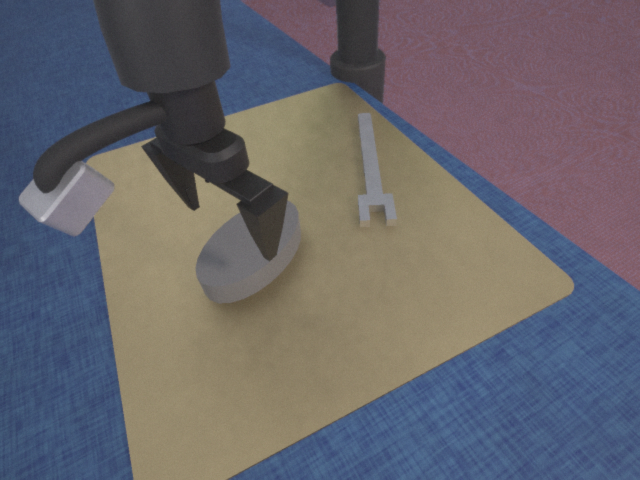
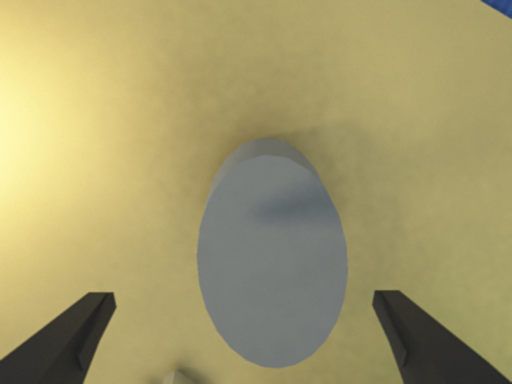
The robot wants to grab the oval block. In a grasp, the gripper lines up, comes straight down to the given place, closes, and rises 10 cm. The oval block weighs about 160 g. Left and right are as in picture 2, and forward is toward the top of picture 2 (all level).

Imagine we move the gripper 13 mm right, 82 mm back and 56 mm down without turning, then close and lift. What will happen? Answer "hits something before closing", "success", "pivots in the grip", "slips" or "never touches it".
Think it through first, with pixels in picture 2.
Open fingertips: (196, 341) and (343, 339)
Their height above the table: 11 mm
Way in: clear.
The fingers overlap it by 16 mm from their tips.
They meet a corner or a slope.
That's too steep for friction to hold.
Answer: slips

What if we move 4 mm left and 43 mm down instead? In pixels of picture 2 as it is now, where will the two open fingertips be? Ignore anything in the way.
(141, 232) and (332, 231)

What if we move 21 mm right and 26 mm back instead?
(183, 354) and (417, 351)

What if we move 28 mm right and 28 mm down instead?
(208, 251) and (417, 249)
